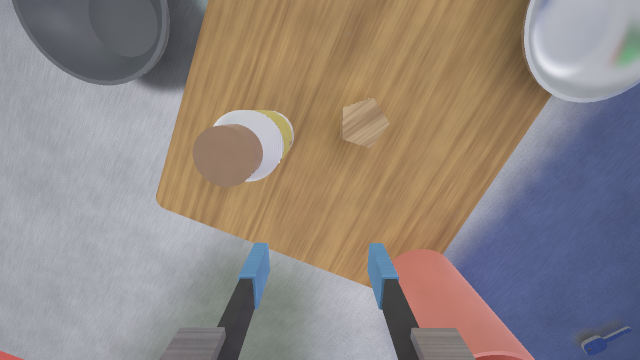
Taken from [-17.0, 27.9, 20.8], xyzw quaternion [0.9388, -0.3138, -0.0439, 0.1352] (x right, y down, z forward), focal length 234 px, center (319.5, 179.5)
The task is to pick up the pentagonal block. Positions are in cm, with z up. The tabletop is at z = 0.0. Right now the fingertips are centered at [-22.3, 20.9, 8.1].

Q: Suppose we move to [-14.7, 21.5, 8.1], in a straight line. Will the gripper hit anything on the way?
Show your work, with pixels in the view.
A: Path of the gripper's tip: [318, 257] to [419, 179]
Height above the table: 8.1 cm to 8.1 cm
Nothing is in the way.
Answer: No.

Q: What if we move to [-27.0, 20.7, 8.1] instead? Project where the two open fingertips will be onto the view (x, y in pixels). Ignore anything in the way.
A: [218, 296] and [311, 296]
